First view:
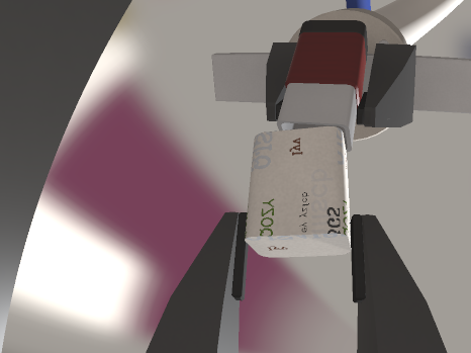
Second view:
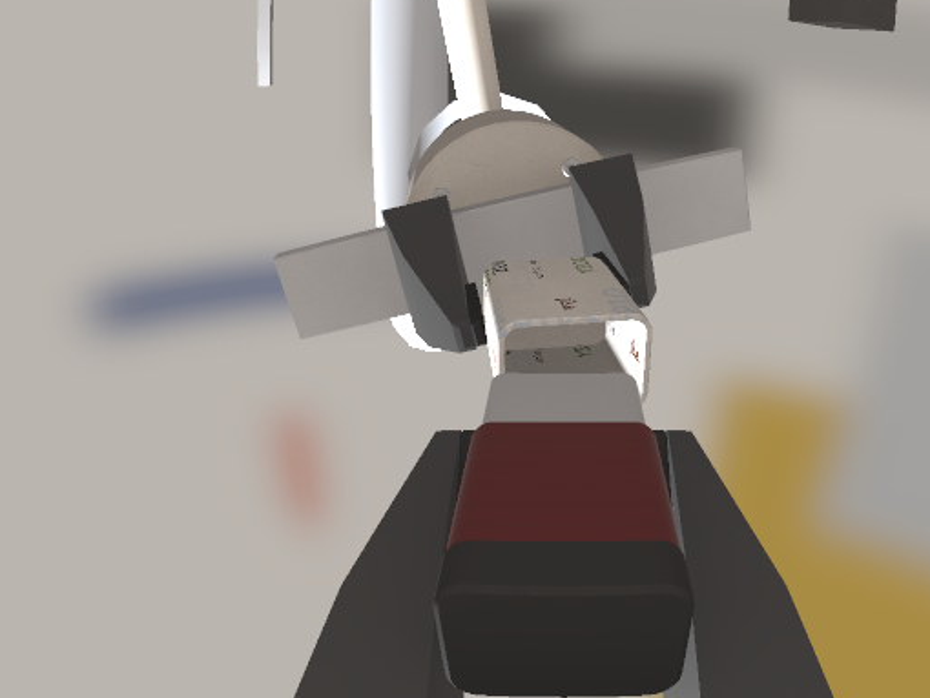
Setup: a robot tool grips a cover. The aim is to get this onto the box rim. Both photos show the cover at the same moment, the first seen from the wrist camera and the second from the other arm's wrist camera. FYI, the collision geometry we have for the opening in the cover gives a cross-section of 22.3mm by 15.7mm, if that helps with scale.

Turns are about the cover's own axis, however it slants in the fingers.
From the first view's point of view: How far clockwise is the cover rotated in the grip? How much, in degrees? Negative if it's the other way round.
-11
